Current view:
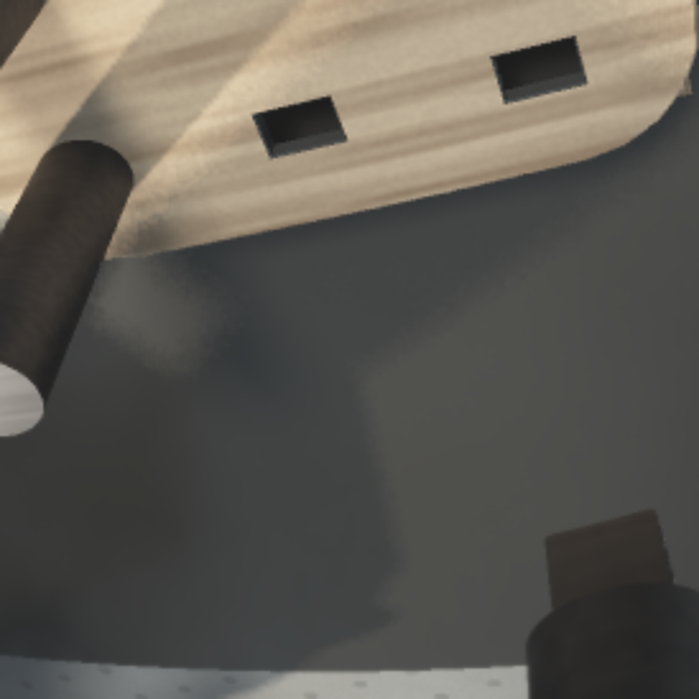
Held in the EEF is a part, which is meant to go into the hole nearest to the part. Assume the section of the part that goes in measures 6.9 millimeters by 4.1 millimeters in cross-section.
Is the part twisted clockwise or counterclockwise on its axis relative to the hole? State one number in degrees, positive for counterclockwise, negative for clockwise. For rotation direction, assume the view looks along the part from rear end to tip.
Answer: 2

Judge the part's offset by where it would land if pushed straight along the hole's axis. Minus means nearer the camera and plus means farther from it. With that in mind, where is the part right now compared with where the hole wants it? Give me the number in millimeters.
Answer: +4.8 mm

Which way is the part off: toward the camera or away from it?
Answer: Away from the camera, 4.8 mm.

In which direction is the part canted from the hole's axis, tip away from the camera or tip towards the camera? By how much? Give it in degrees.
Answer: 8° away

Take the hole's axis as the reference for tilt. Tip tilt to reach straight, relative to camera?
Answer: 8° toward the camera.
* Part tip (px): [606, 543]
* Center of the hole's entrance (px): [539, 70]
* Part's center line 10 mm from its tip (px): [626, 664]
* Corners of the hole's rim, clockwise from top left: [493, 58], [573, 38], [585, 82], [506, 102]
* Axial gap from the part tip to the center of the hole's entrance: 51.6 mm
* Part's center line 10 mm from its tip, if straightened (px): [621, 679]
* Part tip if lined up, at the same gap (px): [590, 497]
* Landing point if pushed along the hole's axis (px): [552, 111]
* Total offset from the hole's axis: 4.8 mm
